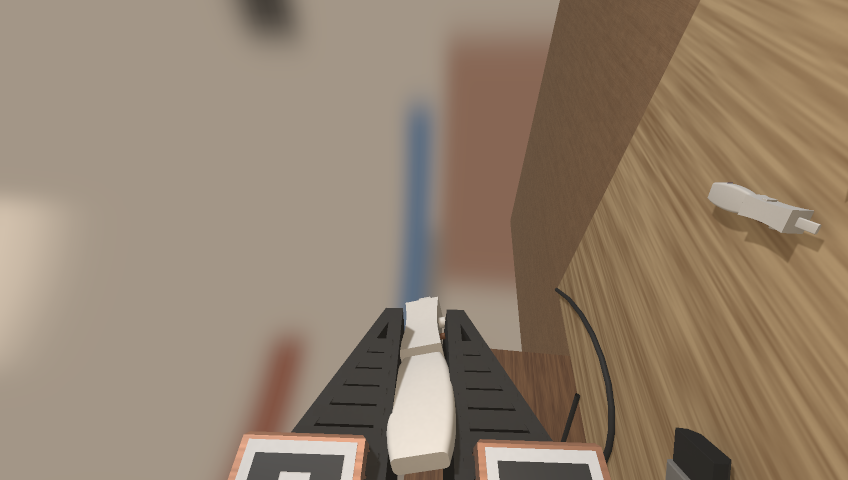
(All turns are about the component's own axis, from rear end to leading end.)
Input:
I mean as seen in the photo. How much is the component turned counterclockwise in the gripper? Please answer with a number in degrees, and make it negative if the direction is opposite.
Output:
14
